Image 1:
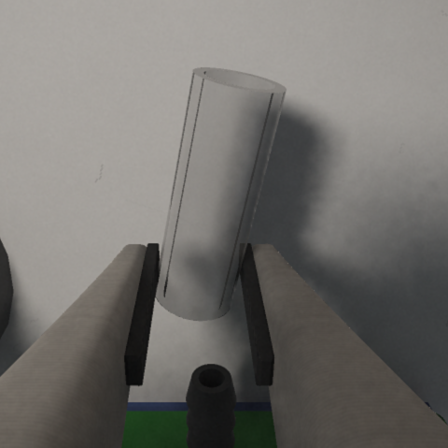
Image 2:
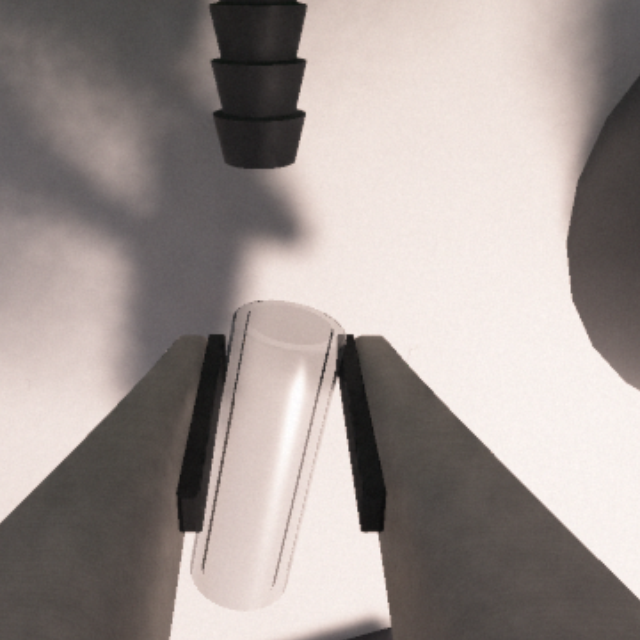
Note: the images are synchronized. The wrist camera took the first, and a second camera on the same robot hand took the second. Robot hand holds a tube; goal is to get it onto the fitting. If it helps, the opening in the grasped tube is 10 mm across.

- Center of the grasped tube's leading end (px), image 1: (193, 296)
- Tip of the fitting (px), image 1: (211, 377)
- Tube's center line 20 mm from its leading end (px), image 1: (216, 188)
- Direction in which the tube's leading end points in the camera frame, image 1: [-0.18, 0.90, 0.40]
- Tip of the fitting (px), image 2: (259, 160)
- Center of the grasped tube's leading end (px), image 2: (290, 323)
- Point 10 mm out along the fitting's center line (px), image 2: (260, 249)
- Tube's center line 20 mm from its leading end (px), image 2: (260, 466)
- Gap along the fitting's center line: 19 mm
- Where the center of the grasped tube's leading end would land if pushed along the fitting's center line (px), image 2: (291, 163)
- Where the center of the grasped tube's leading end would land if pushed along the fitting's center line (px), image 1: (193, 382)

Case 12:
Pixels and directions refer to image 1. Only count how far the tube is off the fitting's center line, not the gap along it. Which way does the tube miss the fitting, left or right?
left

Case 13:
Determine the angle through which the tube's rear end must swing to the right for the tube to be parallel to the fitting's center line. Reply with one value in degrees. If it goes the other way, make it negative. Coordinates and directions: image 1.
-10

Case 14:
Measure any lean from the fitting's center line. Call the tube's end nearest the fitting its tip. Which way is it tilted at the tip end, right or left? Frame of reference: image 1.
left

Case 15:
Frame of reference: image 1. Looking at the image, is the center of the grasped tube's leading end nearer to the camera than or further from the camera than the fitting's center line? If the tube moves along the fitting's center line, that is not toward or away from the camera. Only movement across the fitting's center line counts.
Nearer

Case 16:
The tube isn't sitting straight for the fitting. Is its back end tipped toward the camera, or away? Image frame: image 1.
Toward

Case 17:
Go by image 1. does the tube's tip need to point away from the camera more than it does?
no

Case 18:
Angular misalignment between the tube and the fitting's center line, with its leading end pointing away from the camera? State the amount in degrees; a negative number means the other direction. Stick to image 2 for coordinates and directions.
2

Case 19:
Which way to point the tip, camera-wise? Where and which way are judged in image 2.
Toward the camera.

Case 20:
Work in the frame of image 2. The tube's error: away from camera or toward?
Toward the camera.

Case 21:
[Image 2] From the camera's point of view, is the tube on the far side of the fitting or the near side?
The near side

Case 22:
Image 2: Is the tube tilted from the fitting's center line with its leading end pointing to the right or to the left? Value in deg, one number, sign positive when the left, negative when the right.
-10

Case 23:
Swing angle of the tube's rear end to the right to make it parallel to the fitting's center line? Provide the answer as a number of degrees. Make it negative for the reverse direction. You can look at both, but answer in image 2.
10
